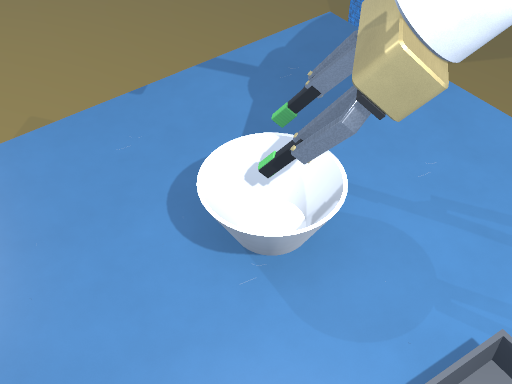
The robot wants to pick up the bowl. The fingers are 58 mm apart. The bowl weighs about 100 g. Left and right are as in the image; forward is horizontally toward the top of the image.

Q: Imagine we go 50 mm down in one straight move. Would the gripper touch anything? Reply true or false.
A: true
